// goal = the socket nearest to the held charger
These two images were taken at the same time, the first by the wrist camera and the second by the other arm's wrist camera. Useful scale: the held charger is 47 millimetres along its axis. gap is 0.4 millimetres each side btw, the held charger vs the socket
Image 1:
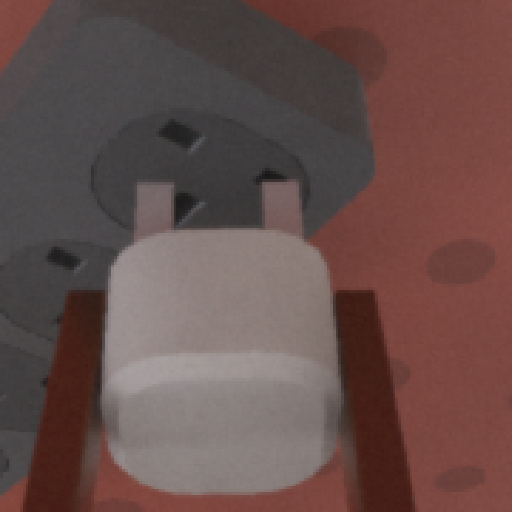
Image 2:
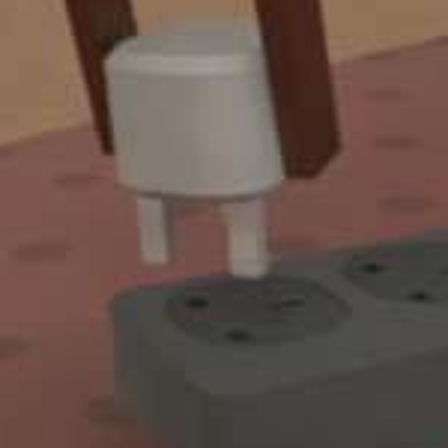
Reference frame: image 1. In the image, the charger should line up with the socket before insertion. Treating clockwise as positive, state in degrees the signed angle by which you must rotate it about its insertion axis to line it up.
+35°

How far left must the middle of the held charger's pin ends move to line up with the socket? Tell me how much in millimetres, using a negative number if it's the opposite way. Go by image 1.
3.6

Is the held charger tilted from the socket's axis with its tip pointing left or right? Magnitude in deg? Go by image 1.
1 degree left

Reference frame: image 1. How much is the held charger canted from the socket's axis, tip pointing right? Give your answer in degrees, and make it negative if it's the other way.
-1

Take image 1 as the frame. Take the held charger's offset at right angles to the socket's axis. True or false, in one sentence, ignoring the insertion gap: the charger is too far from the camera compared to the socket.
False, it is not too far from the camera.

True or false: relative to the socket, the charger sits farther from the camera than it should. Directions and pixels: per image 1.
False
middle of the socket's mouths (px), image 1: (200, 188)
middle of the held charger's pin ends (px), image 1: (218, 225)
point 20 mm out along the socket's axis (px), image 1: (197, 266)
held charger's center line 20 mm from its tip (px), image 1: (219, 309)
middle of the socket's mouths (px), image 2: (255, 309)
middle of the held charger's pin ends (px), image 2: (227, 253)
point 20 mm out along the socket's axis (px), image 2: (251, 222)
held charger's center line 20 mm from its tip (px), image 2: (219, 164)
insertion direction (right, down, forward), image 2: [0.02, 0.92, 0.40]
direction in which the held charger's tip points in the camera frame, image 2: [0.05, 0.91, 0.40]
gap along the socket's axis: 13.9 mm
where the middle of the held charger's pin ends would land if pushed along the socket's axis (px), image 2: (230, 313)
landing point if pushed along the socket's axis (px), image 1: (218, 172)

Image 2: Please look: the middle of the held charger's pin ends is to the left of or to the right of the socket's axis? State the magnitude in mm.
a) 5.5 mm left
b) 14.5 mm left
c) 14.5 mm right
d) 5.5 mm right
a

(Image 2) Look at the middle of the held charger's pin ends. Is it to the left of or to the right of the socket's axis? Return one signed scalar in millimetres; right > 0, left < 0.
-5.5
